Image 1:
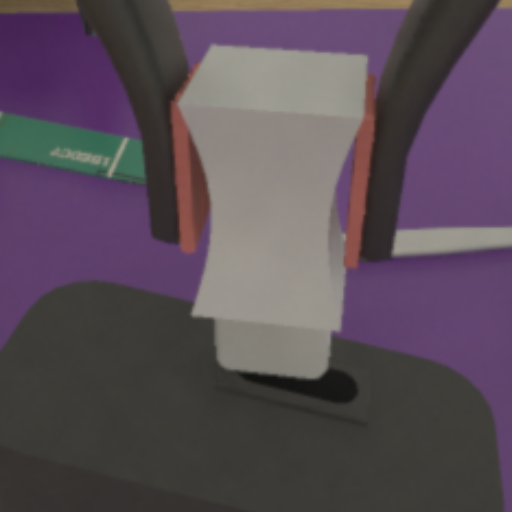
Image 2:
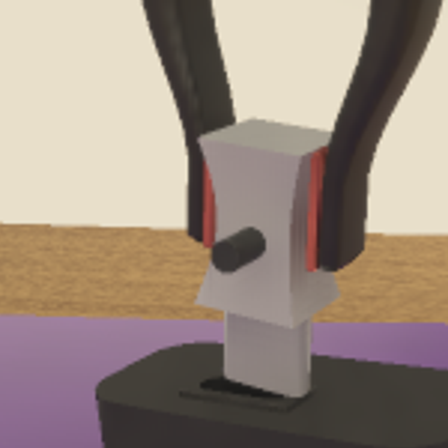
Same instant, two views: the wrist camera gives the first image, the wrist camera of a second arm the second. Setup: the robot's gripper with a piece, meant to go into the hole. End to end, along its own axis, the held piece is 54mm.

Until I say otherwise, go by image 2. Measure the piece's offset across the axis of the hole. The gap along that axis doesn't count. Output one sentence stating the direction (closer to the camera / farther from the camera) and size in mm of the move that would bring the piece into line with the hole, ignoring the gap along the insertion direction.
Move it 3 mm farther from the camera.

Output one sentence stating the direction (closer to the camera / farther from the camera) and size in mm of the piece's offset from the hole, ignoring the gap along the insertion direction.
The piece is 3 mm closer to the camera.

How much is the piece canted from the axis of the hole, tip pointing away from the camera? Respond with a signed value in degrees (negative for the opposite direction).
+5.3

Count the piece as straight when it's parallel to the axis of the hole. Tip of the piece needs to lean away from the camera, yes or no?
No

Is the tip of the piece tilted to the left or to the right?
The tip is tilted to the left.

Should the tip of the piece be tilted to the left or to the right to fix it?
The tip should be tilted to the right.

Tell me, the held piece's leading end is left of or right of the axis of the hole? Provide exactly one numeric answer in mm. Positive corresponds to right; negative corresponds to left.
+4
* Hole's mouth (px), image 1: (296, 376)
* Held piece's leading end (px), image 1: (271, 363)
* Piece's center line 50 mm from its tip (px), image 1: (279, 105)
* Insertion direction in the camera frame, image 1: [-0.16, 0.77, 0.62]
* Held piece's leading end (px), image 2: (265, 383)
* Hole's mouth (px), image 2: (246, 387)
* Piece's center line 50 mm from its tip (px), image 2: (274, 155)
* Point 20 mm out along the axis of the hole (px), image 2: (238, 299)
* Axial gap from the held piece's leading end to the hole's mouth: 2 mm
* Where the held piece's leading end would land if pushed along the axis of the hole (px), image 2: (266, 390)
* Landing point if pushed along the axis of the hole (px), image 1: (270, 369)

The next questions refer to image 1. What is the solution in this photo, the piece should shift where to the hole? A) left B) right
B

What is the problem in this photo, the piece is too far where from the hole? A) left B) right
A

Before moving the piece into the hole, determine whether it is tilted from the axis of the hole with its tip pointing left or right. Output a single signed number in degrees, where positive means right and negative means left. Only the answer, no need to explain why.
+8.5

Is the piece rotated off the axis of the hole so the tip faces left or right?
Right
